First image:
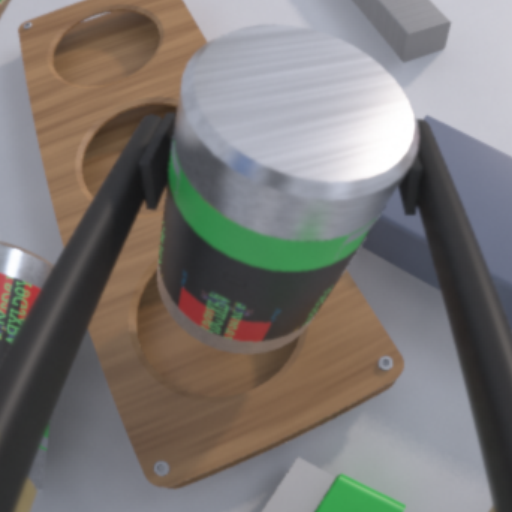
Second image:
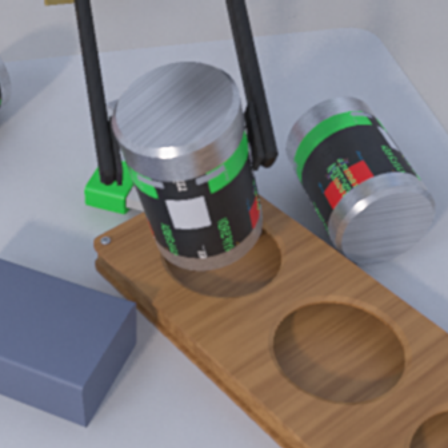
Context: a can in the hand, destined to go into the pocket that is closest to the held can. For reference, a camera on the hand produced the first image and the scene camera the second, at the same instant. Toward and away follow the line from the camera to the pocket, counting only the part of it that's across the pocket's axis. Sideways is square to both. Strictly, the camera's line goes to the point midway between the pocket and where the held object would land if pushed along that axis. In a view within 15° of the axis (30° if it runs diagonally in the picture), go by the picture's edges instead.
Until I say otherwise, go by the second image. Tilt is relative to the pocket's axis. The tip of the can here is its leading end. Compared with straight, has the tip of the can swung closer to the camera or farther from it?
farther
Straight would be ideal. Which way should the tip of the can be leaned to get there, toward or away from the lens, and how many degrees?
Toward the lens, 11°
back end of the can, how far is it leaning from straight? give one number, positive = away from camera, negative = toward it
-11°
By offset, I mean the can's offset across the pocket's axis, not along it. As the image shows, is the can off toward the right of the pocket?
No
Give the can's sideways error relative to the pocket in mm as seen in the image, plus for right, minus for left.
-6.8 mm
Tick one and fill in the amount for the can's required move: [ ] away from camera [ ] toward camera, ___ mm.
Away from camera, 5.8 mm
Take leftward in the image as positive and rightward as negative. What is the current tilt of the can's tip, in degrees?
-12°
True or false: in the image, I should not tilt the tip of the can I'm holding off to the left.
False
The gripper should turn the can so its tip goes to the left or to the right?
So the tip goes to the left.
